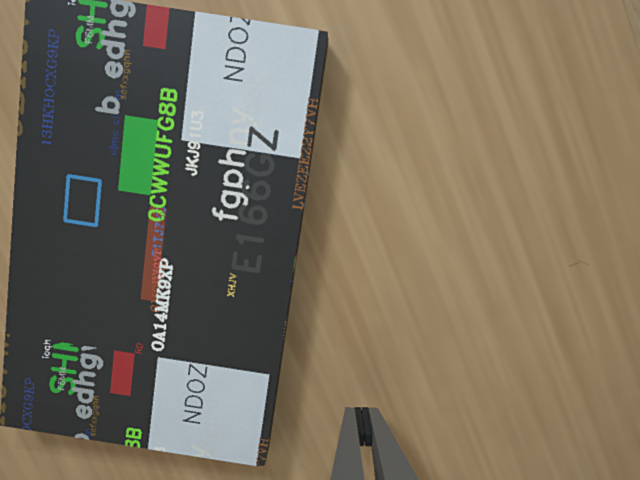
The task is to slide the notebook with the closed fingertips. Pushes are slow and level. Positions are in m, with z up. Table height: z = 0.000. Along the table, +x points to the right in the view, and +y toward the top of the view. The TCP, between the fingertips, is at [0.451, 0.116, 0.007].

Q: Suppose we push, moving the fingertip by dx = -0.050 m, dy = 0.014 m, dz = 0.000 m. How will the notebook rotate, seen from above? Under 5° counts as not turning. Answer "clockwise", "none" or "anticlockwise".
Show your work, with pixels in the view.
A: The push goes from [361, 412] to [201, 369].
In the view, it goes mostly left.
The center of mass is at [160, 239].
The push's line passes below the center of mass.
Pushing left, below the center of mass, turns it clockwise.
Answer: clockwise

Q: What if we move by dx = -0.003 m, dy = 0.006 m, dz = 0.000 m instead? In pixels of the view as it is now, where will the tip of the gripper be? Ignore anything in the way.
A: [351, 394]
